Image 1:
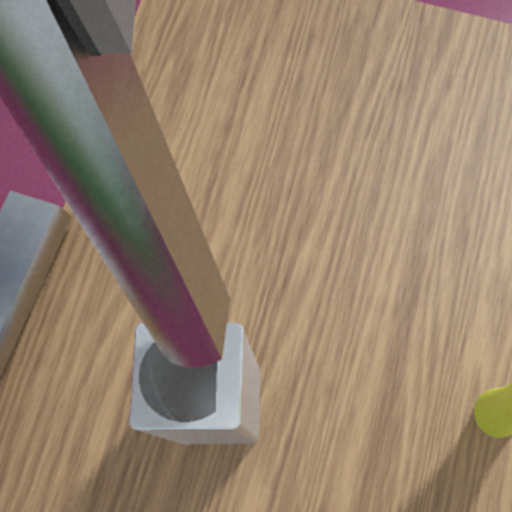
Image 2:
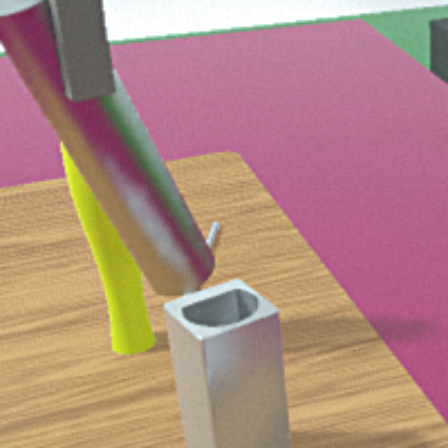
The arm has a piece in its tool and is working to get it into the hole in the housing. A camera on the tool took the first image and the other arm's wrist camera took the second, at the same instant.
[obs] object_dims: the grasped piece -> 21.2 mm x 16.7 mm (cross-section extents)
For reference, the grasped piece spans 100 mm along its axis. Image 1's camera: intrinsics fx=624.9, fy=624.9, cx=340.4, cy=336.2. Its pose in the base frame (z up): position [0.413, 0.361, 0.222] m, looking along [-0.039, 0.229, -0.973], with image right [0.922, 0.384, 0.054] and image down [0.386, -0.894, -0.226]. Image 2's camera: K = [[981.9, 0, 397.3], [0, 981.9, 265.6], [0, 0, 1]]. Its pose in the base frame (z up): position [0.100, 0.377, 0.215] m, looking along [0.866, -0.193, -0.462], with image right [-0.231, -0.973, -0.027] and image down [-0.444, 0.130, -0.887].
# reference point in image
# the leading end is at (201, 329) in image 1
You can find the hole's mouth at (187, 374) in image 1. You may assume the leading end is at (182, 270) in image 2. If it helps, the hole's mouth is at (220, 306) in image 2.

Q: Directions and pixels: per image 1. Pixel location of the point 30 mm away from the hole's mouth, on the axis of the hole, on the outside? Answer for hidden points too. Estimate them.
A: (160, 350)

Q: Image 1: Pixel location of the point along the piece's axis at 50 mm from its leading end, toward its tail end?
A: (117, 163)

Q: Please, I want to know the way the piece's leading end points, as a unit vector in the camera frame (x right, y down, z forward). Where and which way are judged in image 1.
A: [0.10, 0.55, 0.83]

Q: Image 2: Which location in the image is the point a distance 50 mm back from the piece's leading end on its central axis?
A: (112, 148)

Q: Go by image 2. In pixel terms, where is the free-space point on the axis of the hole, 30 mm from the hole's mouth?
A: (209, 220)

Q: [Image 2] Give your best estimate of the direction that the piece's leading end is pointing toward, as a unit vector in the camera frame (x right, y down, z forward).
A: [0.22, 0.66, 0.72]

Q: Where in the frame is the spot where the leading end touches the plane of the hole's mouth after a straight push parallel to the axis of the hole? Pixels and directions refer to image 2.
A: (187, 308)

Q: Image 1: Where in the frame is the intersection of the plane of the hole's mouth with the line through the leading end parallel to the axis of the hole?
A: (209, 341)

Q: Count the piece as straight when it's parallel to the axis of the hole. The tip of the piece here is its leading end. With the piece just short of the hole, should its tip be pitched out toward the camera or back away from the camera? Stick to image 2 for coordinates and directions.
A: Out toward the camera

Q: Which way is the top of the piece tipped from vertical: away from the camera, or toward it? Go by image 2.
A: toward

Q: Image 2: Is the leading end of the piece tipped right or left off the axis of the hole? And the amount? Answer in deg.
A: right, 16°

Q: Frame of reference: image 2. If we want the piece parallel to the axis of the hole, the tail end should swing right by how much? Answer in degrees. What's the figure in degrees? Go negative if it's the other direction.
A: 16

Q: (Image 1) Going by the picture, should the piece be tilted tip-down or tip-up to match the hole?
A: tip-up

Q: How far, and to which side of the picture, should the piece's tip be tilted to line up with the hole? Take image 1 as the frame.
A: 9° to the left

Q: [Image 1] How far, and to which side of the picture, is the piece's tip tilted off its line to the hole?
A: 9° to the right
